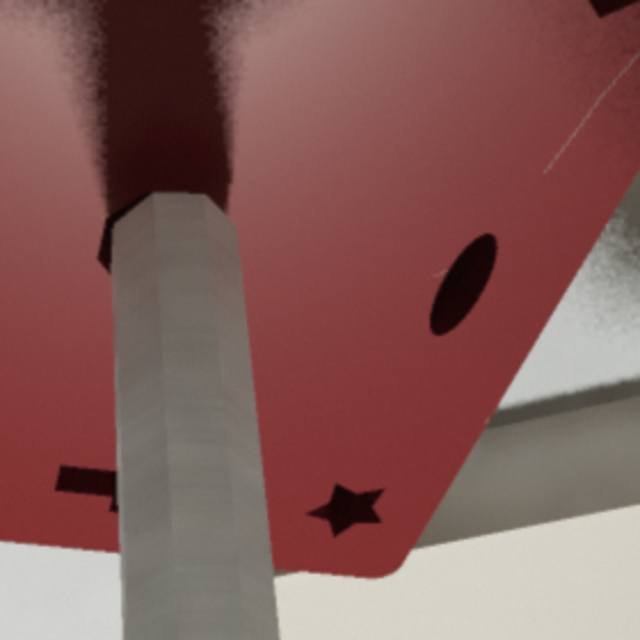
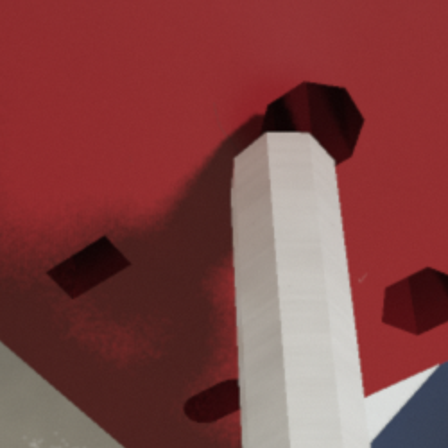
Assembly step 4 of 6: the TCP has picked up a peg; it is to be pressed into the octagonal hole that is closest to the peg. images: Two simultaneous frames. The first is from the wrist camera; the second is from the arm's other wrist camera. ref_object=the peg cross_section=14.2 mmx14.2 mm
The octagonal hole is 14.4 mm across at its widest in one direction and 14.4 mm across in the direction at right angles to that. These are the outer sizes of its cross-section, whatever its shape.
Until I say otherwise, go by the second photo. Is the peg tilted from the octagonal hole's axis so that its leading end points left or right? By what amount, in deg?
0 degrees
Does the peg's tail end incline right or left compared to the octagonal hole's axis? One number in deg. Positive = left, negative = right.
0
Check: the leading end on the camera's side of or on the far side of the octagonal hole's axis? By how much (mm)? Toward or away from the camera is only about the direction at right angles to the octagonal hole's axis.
2 mm to the far side
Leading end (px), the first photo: (173, 247)
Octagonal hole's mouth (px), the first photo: (158, 246)
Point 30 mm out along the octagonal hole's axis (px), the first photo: (169, 423)
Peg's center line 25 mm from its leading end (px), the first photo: (183, 400)
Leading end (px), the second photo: (281, 178)
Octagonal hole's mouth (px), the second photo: (310, 131)
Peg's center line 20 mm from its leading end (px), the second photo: (289, 273)
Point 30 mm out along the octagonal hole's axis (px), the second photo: (326, 273)
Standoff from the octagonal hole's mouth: 7 mm
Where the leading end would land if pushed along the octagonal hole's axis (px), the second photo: (279, 148)
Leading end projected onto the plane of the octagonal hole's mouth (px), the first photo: (170, 210)
